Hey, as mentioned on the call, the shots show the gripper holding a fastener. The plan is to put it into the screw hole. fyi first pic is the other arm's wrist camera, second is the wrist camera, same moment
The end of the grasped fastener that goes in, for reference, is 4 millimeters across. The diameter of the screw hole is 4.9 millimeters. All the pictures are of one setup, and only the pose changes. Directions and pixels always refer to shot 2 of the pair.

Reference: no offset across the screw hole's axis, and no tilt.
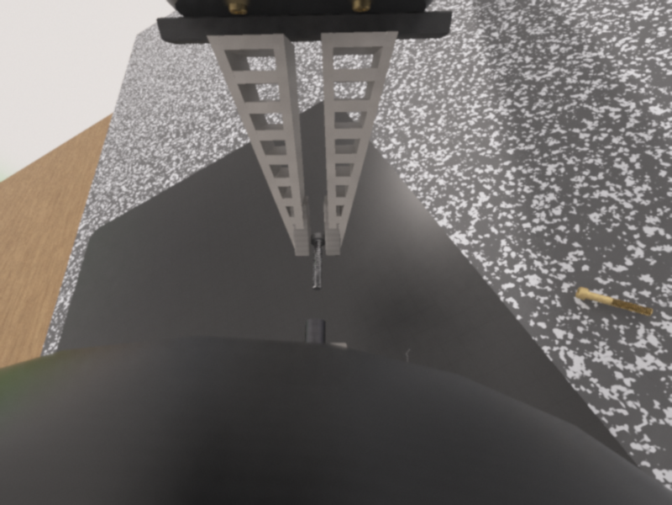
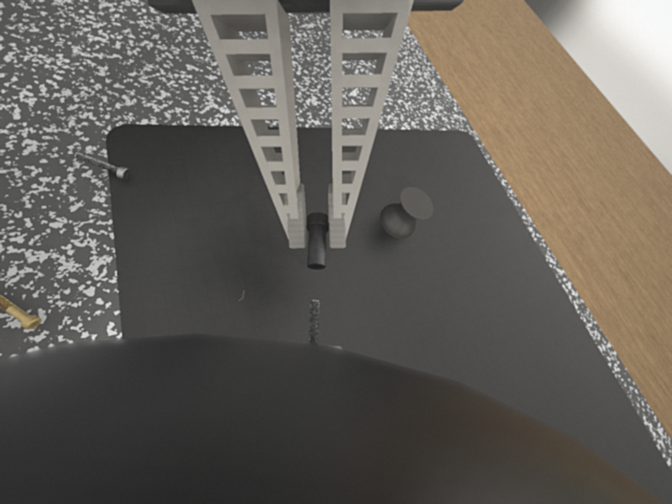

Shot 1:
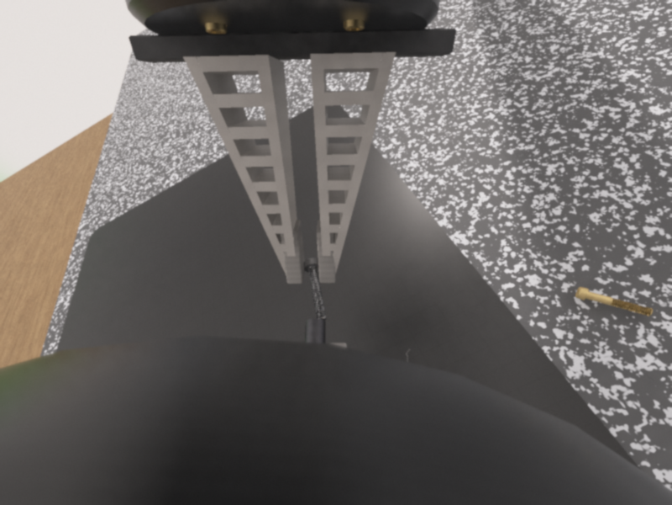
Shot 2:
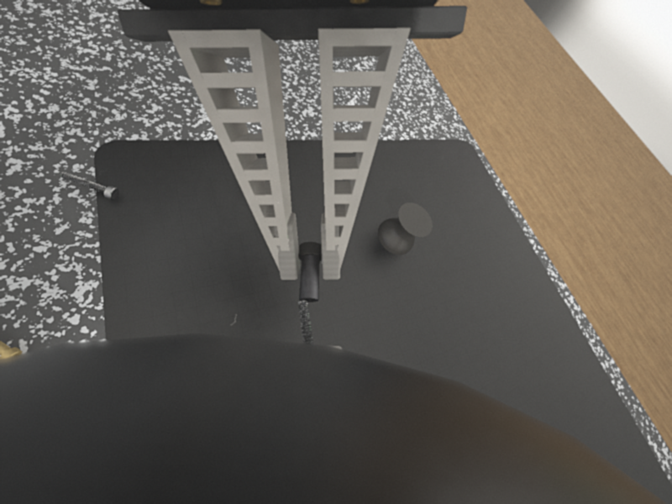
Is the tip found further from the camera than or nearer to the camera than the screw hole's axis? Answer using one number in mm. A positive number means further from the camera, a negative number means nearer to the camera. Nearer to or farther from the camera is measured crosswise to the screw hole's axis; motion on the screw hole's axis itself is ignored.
0
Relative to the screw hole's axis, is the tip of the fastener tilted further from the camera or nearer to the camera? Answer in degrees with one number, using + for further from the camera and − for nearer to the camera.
2
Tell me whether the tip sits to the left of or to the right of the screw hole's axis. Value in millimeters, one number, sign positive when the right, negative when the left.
-2
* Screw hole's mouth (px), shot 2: (308, 300)
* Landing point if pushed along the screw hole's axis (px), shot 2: (302, 300)

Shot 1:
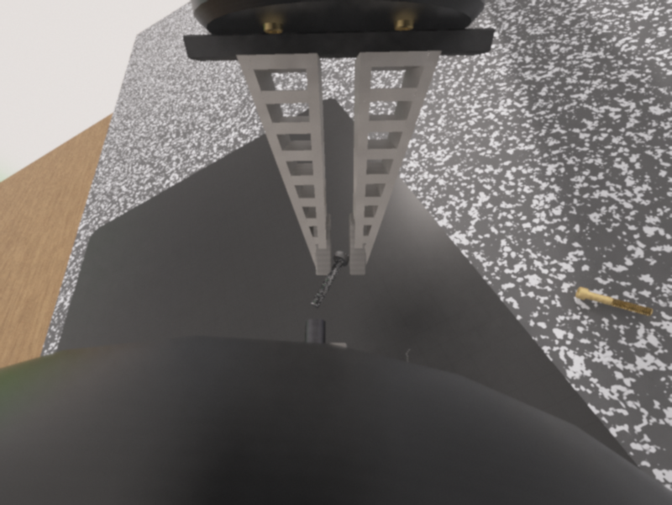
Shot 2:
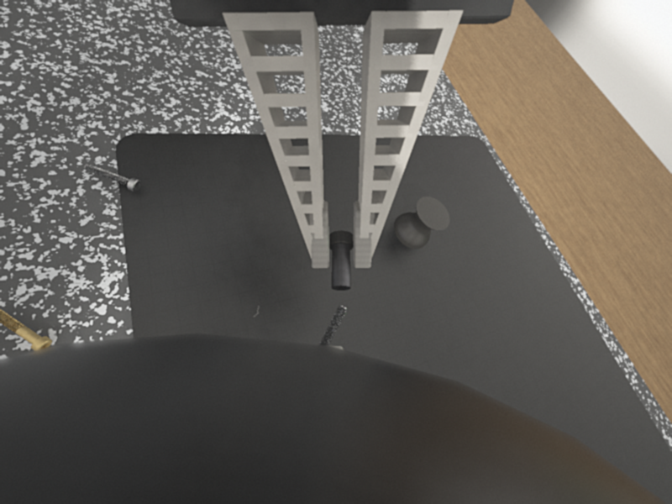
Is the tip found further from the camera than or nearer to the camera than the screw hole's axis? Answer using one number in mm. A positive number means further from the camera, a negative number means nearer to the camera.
2
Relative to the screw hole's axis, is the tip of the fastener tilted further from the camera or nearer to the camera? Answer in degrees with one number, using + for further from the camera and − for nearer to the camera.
1
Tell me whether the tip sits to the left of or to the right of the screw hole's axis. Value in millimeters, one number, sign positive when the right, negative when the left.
1
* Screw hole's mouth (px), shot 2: (341, 288)
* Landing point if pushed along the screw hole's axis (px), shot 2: (343, 289)

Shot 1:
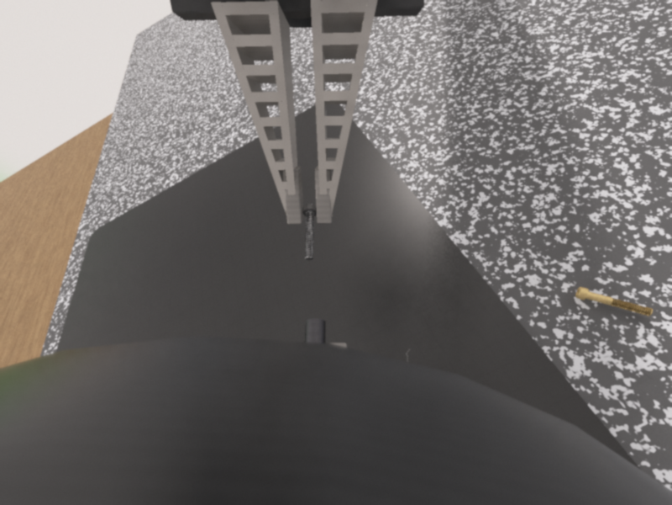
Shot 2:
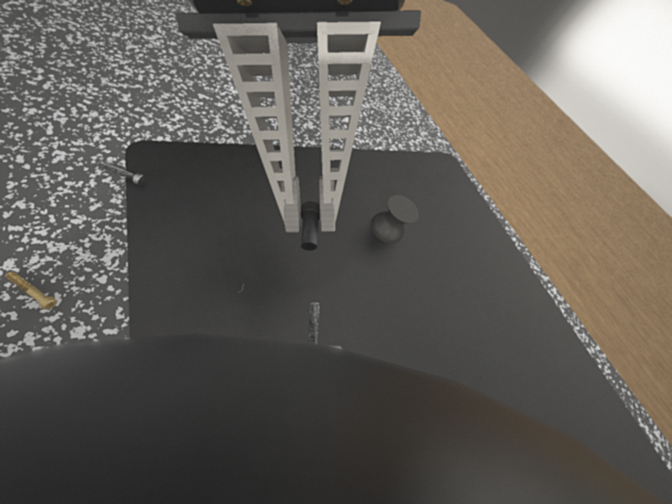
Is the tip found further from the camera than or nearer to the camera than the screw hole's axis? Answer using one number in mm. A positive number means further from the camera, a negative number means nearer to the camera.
-2
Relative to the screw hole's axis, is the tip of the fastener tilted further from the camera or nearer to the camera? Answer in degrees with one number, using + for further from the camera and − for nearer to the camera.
9
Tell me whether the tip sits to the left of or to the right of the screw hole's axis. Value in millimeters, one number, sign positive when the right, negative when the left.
4
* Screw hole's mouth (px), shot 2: (309, 246)
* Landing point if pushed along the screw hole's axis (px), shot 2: (317, 245)

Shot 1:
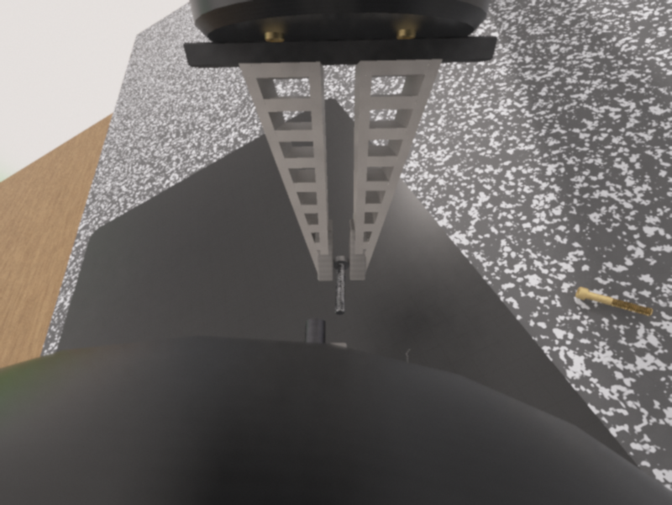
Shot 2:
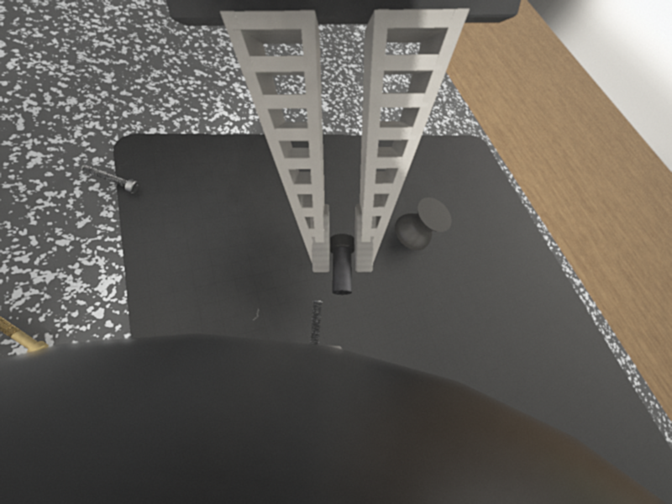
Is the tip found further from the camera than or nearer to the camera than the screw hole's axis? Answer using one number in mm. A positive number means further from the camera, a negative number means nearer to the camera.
0
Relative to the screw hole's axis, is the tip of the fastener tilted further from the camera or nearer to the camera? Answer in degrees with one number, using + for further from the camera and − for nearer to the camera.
-8
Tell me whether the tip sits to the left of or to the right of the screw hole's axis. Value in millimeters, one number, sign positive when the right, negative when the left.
-10
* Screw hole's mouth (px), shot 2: (342, 292)
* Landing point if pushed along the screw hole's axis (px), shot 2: (317, 292)
